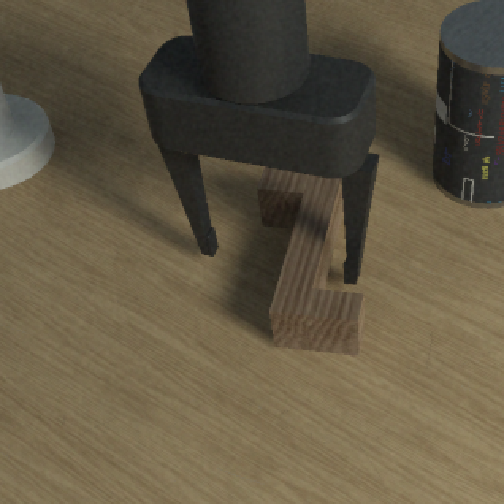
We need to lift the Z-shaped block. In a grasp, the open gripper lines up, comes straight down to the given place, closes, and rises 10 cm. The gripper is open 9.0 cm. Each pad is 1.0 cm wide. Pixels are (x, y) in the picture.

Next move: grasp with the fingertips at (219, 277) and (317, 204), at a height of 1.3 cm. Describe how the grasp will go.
A finger hits the Z-shaped block on the way in.
